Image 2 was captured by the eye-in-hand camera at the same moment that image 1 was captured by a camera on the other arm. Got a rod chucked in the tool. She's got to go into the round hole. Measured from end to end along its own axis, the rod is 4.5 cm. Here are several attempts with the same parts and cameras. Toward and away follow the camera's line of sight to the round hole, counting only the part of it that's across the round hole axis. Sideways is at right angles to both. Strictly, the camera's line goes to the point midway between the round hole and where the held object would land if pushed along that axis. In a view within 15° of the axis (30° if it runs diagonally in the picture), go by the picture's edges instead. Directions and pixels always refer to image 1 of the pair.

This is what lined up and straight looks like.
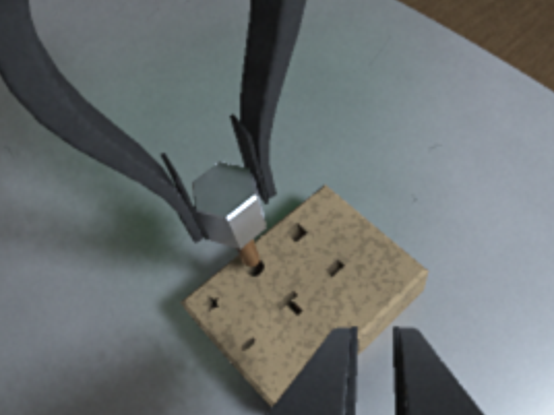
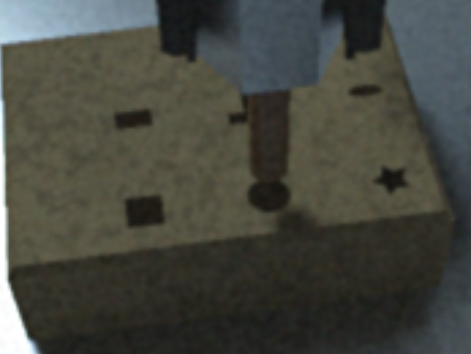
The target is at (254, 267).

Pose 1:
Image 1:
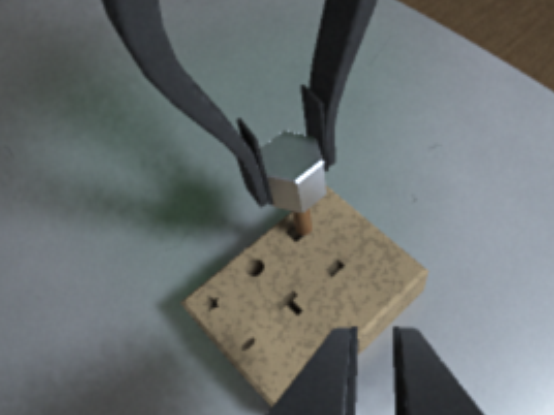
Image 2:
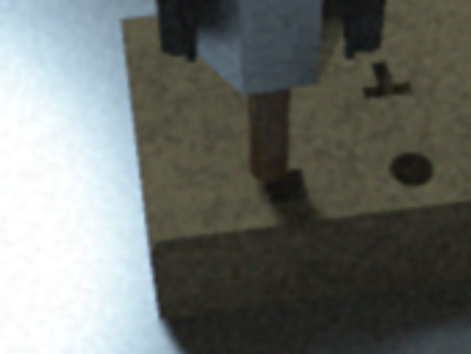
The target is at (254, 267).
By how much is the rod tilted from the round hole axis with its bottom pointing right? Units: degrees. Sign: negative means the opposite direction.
0.0

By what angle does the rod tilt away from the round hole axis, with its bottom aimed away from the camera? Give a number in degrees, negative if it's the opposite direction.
0.0
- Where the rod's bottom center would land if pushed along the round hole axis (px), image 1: (304, 231)
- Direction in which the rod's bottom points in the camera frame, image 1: [-0.02, 0.58, 0.81]

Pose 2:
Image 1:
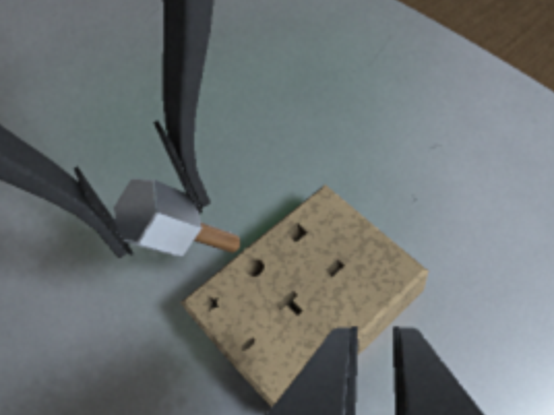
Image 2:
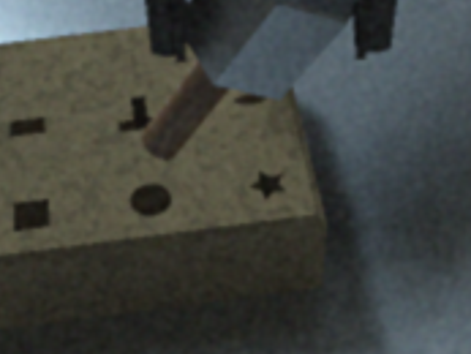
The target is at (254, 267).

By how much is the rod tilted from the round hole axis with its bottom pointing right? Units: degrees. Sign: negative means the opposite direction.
29.7

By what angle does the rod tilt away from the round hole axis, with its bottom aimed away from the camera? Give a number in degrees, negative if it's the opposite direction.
1.4
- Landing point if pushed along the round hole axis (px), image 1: (243, 266)
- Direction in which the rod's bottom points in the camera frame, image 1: [0.41, 0.30, 0.86]

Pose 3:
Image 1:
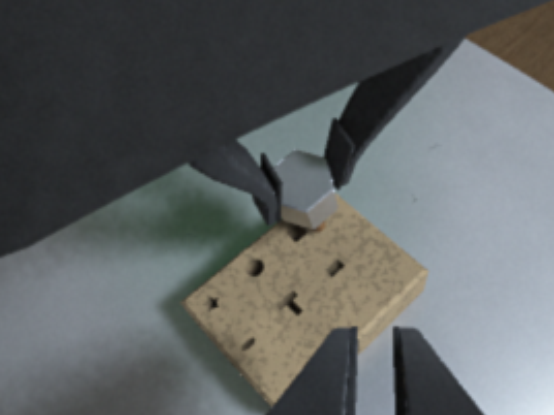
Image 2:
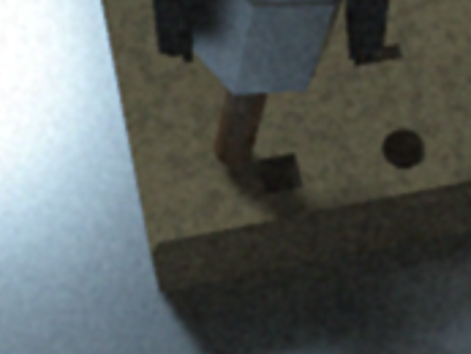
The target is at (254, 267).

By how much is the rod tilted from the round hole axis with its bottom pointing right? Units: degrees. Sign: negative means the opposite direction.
5.5

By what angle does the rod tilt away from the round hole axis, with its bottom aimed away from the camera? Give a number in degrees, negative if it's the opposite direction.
11.8
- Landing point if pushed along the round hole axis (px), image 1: (317, 228)
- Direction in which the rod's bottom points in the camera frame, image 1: [0.01, 0.38, 0.92]
